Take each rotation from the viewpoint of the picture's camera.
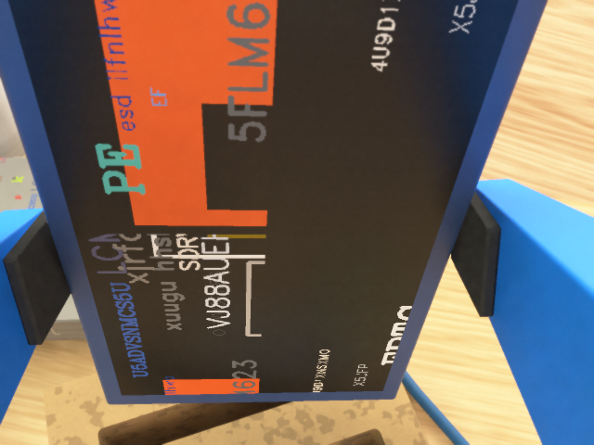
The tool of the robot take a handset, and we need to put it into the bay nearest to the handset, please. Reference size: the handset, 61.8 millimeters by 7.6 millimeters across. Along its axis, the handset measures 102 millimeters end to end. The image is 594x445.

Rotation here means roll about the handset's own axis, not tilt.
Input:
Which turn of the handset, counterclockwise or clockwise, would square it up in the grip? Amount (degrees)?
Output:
Clockwise, 1 degree
